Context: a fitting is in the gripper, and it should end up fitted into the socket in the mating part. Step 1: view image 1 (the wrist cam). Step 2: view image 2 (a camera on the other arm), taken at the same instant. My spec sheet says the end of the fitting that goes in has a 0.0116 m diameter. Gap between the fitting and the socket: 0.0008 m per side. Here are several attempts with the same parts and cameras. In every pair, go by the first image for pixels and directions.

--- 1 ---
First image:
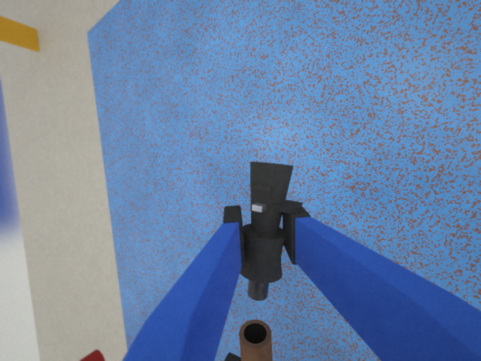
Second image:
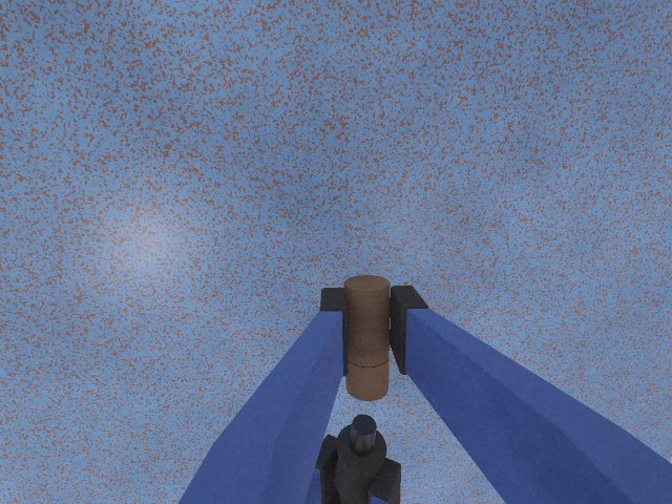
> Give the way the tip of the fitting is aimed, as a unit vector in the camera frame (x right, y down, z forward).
[-0.09, 0.99, 0.12]

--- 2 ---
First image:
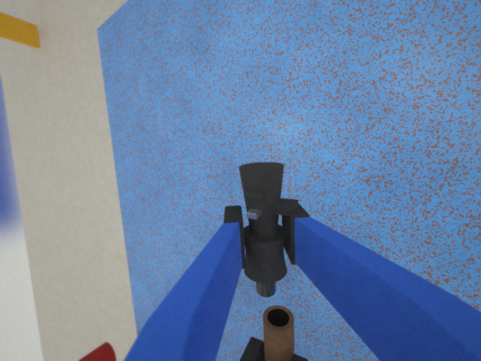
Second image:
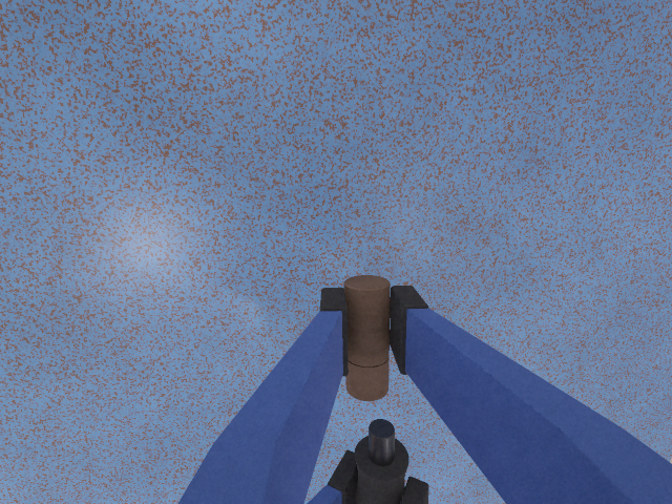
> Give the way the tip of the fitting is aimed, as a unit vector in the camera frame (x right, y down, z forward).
[0.06, 0.97, 0.24]

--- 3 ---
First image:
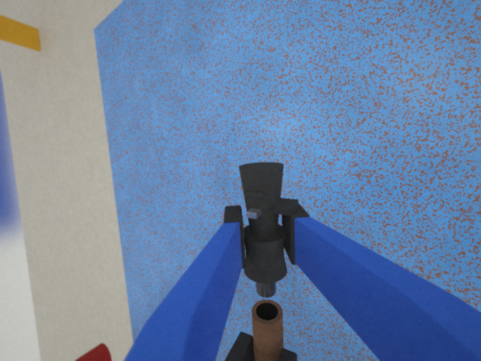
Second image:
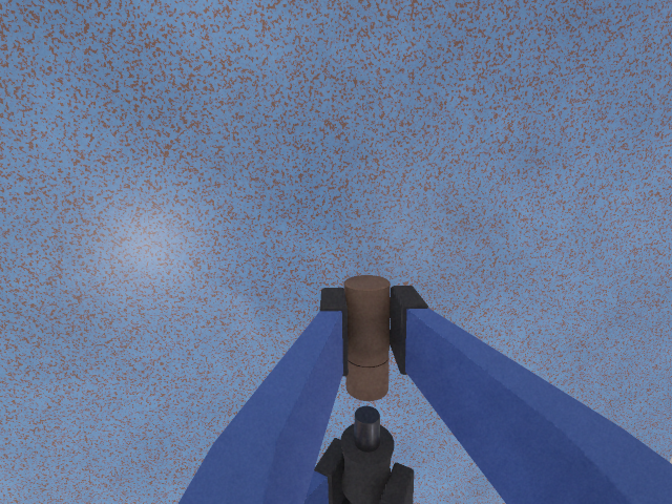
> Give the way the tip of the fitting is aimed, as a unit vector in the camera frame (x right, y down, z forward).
[0.06, 0.97, 0.23]

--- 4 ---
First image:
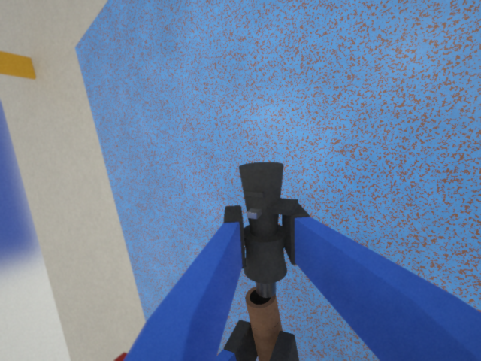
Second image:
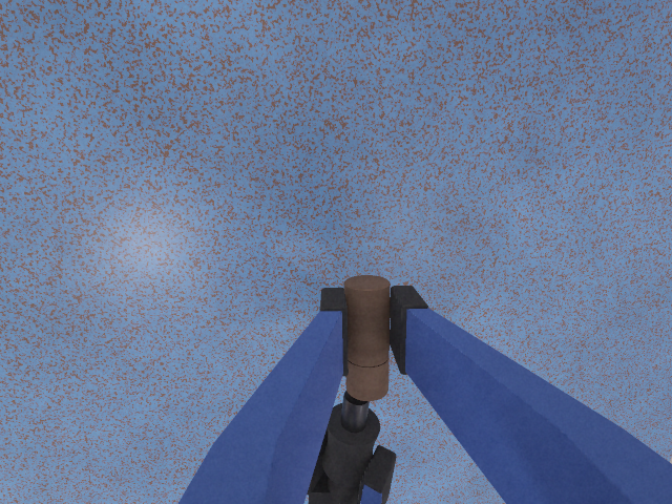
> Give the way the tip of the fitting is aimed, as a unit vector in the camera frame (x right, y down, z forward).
[0.06, 0.97, 0.23]

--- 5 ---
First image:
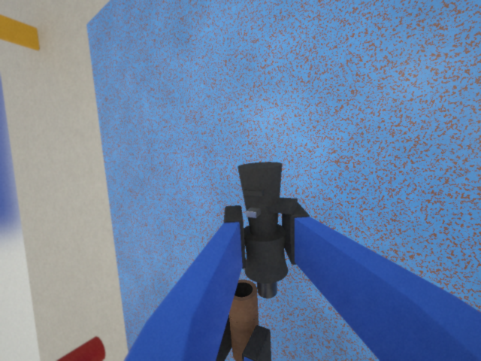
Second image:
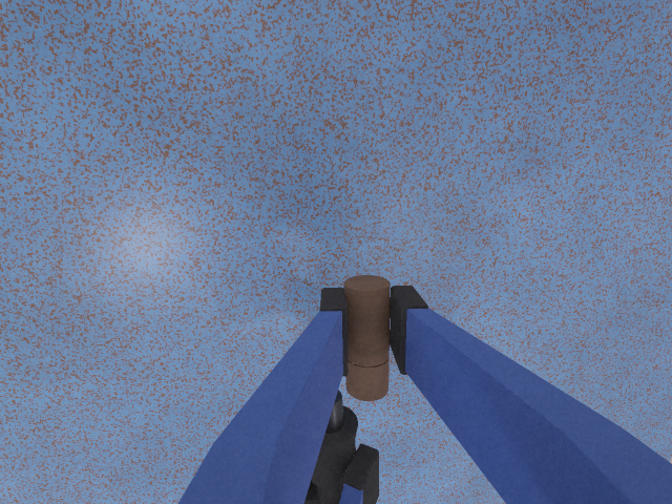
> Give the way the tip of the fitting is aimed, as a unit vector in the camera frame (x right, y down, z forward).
[0.08, 0.98, 0.20]

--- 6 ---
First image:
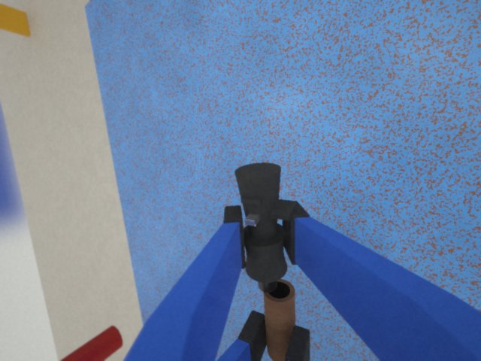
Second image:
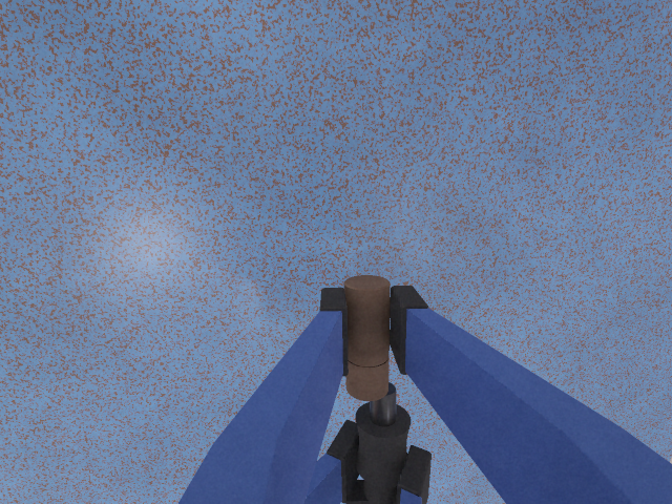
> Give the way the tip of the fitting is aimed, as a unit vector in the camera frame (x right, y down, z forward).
[0.11, 0.93, 0.35]
